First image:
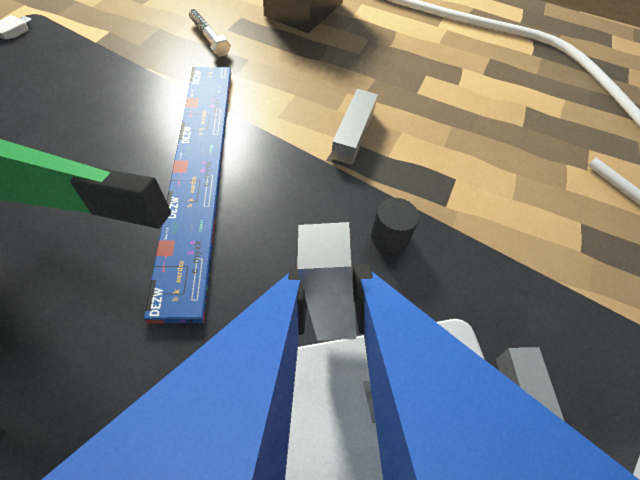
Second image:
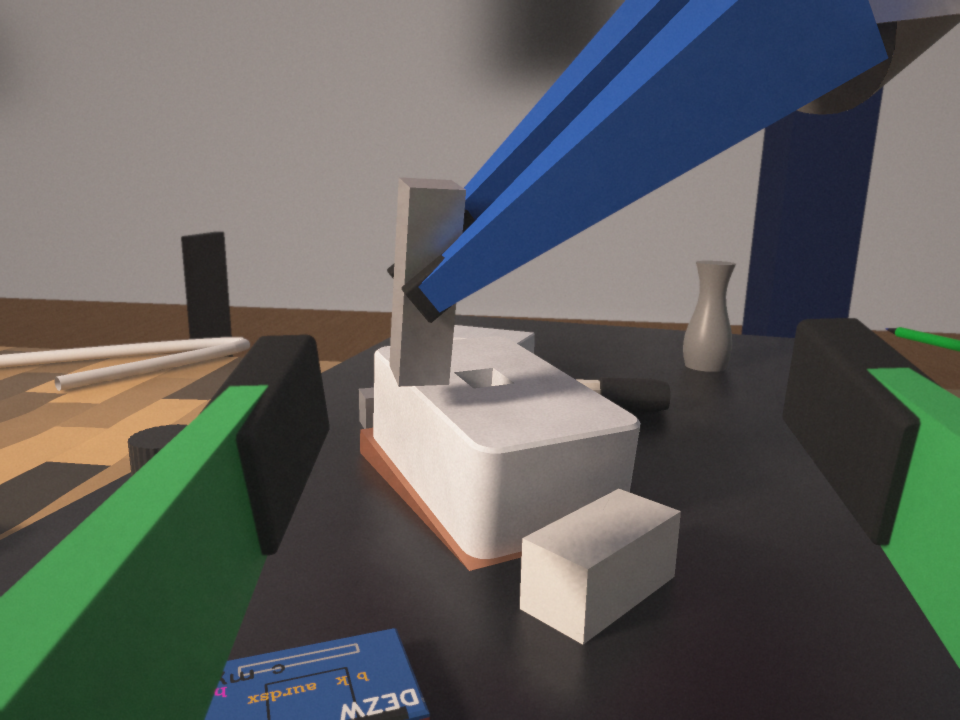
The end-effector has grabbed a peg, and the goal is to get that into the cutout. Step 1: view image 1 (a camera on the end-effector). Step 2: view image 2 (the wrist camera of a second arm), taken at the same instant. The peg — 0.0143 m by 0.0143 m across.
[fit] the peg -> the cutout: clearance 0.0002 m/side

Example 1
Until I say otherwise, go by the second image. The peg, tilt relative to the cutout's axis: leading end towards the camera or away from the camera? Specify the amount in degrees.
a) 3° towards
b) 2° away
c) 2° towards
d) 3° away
d
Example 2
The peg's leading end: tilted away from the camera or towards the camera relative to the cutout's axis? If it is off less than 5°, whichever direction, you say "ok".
ok
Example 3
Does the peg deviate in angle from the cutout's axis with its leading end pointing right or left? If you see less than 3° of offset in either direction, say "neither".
neither
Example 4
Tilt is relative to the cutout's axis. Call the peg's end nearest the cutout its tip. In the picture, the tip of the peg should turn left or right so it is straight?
right
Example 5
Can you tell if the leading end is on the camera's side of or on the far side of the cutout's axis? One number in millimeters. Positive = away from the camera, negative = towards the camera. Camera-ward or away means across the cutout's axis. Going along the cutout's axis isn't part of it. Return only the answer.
-24.2
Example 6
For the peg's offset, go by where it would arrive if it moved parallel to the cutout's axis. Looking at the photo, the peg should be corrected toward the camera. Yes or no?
No
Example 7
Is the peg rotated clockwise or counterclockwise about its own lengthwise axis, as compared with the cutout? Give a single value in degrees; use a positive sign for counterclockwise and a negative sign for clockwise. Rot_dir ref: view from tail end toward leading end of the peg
-10
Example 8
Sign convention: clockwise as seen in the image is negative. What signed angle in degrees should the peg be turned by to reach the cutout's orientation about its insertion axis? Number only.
10
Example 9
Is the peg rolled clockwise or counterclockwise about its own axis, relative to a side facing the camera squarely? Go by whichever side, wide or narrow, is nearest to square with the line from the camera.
Counterclockwise
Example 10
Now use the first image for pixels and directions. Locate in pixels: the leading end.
(336, 321)
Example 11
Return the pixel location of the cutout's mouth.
(387, 398)
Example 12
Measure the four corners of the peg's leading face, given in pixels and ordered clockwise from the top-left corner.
(317, 304), (354, 303), (356, 339), (317, 340)
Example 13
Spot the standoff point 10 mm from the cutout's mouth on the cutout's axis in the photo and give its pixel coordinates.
(390, 390)
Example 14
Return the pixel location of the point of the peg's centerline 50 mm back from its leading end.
(325, 251)
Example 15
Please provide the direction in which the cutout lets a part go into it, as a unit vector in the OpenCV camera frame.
[0.03, 0.55, 0.83]
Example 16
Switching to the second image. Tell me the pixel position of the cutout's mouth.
(483, 377)
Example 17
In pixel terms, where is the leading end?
(418, 374)
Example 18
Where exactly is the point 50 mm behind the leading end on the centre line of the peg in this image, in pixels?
(430, 198)
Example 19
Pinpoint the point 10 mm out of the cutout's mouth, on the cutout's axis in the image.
(485, 348)
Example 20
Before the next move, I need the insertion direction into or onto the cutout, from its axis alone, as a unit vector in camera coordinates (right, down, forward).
[-0.07, 0.94, 0.34]
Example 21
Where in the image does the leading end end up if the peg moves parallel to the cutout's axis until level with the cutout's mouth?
(417, 403)
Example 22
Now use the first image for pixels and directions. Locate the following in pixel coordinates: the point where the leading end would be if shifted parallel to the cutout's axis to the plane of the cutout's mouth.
(336, 330)
